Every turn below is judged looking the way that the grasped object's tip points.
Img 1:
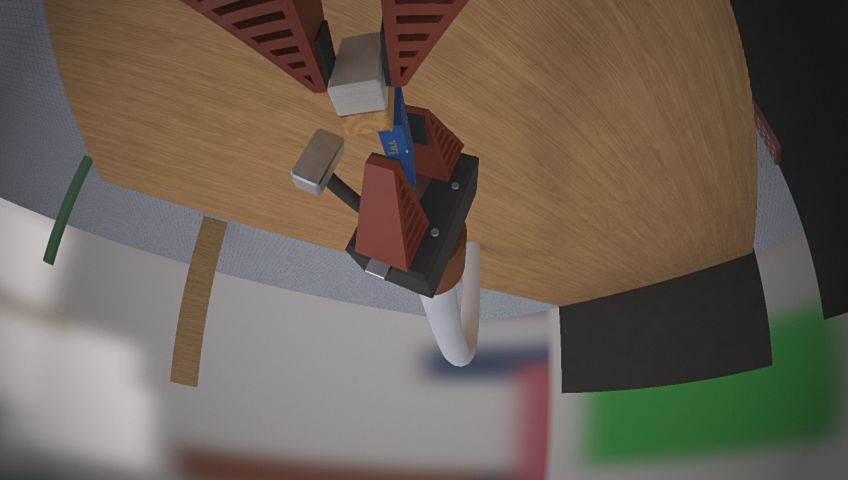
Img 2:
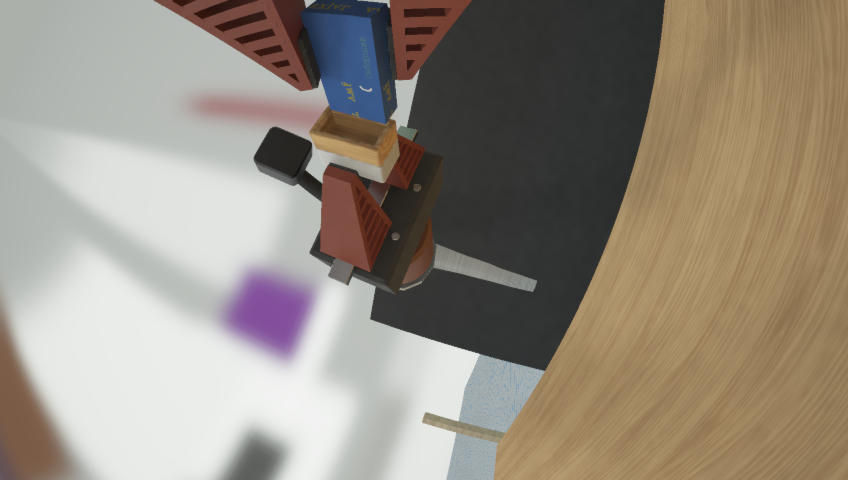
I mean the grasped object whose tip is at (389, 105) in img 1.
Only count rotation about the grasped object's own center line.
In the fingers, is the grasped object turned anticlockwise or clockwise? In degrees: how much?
26° clockwise
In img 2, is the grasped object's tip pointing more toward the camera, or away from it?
away
